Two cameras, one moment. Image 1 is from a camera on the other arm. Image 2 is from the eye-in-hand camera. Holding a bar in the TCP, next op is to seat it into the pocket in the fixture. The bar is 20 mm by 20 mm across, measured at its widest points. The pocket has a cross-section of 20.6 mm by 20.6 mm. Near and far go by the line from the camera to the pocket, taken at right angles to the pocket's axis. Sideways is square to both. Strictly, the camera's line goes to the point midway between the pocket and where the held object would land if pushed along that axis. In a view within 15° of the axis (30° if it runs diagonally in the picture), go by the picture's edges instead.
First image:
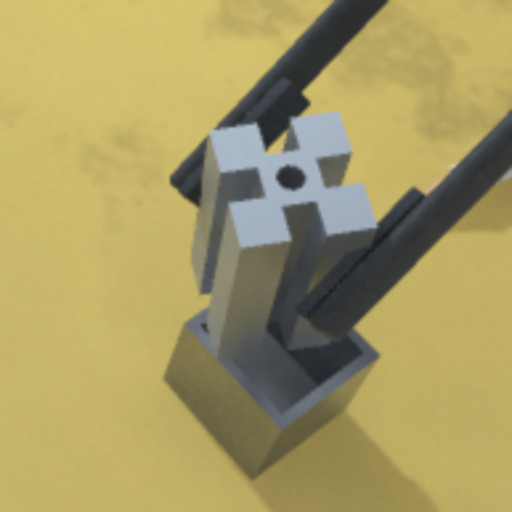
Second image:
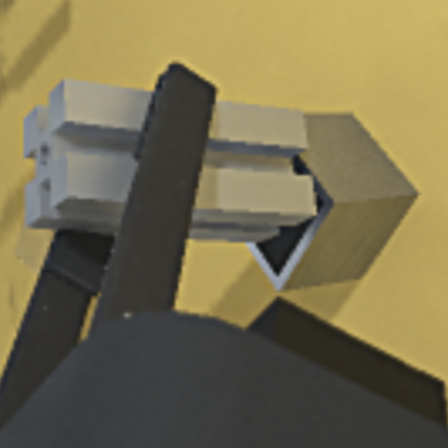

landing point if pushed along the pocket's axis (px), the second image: [290, 177]
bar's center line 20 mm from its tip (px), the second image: [184, 170]
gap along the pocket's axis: 2.5 mm
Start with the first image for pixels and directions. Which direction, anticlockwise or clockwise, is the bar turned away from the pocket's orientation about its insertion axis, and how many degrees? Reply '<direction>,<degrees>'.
clockwise,29
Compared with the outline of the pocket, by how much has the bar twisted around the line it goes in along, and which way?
Clockwise, 29°.
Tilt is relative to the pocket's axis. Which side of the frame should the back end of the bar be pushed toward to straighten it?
Right
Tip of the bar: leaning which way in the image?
Right
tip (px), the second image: [280, 178]
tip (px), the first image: [258, 300]
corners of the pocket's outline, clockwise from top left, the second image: [268, 128], [324, 202], [277, 277], [227, 203]
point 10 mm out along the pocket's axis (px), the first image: [296, 311]
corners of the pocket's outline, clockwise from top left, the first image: [200, 325], [282, 269], [364, 352], [281, 414]
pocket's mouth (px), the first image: [281, 339]
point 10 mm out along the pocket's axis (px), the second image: [231, 206]
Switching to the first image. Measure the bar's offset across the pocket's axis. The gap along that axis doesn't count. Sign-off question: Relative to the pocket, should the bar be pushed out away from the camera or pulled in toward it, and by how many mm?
In toward the camera, 3.4 mm
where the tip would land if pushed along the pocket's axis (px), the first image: [254, 307]
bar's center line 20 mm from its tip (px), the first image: [270, 252]
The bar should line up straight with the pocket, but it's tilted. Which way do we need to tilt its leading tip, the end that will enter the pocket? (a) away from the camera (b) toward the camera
b
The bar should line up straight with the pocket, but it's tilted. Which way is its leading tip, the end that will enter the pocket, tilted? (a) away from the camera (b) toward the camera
a
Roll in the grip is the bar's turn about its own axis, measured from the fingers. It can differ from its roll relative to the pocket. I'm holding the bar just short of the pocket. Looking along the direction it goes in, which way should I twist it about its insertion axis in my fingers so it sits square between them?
Counterclockwise
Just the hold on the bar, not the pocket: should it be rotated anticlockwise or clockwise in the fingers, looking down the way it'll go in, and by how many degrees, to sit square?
Anticlockwise, 26°
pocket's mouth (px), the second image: [273, 203]
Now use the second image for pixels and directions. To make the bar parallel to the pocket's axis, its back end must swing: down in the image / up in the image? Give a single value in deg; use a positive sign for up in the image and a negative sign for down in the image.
-7
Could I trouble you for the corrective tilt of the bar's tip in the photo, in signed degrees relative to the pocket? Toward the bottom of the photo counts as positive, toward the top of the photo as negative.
-7°
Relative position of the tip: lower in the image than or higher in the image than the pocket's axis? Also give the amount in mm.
4.7 mm higher
